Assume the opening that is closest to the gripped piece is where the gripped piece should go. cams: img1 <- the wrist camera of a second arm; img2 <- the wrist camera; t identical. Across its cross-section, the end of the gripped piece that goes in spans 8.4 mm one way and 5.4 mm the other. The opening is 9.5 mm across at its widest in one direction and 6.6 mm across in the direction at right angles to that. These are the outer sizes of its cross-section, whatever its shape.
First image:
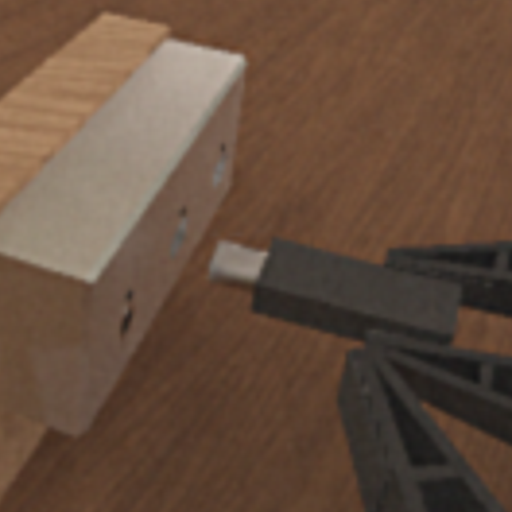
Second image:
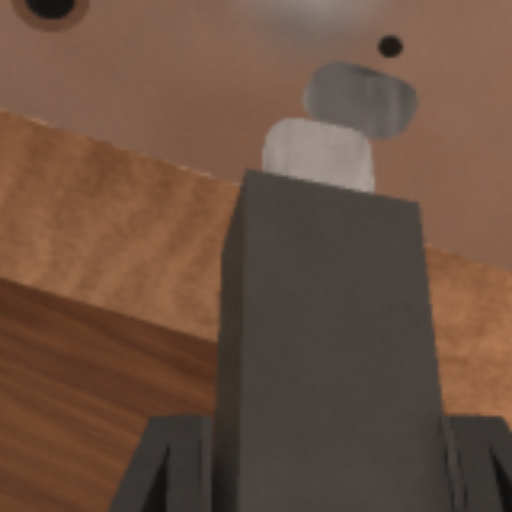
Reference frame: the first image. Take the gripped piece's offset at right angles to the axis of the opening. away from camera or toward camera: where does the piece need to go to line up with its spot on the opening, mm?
away from camera, 3.5 mm

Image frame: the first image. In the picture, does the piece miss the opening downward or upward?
It misses downward in the picture.

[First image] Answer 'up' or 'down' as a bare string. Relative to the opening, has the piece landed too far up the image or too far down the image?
down

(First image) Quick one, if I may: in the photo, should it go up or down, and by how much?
Up, 2.5 mm
